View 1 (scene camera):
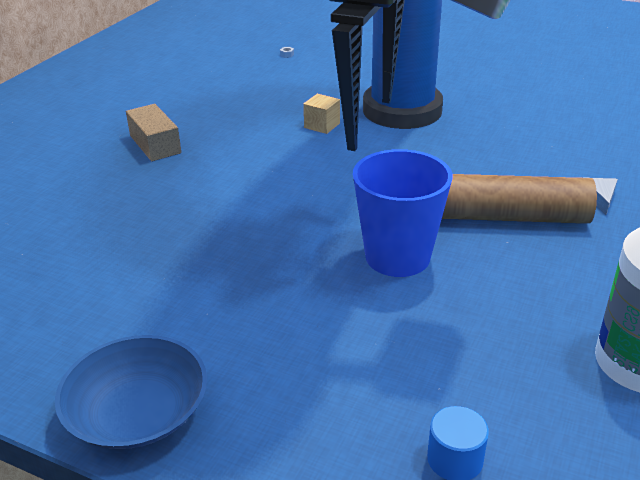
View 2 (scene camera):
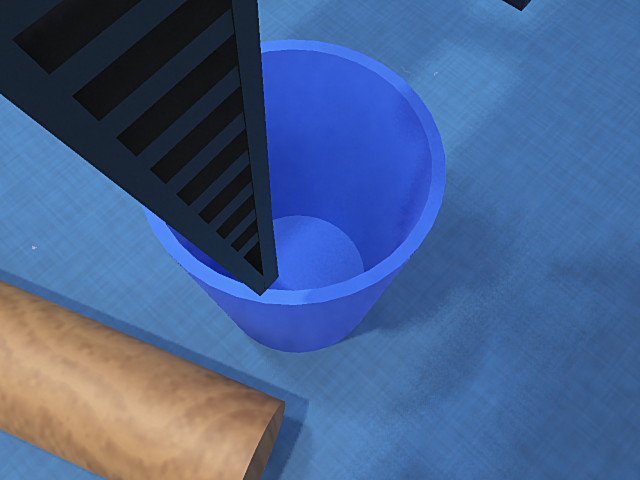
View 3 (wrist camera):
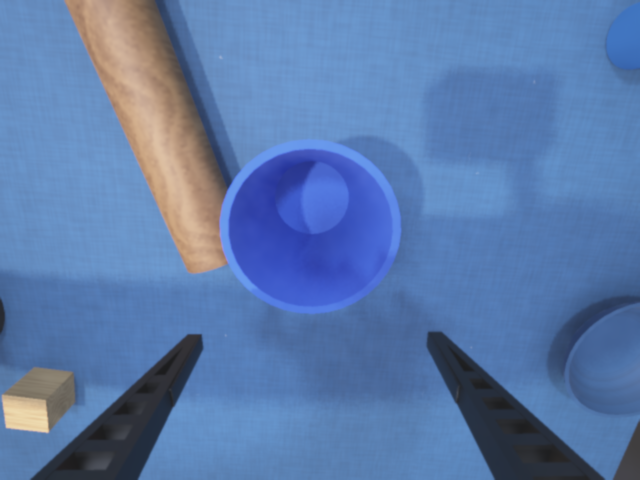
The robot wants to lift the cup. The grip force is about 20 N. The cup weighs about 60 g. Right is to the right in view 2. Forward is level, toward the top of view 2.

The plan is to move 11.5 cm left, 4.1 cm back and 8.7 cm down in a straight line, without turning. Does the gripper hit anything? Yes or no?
Yes
